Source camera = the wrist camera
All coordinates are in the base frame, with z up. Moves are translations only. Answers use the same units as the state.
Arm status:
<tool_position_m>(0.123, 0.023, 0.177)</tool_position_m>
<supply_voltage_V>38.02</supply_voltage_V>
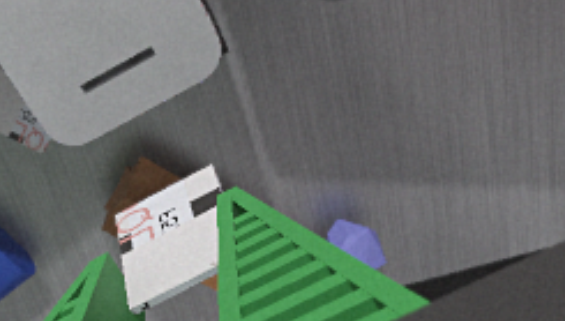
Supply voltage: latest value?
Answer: 38.02 V
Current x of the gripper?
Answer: 0.123 m
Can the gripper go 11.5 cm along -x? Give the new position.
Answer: (0.008, 0.023, 0.177)
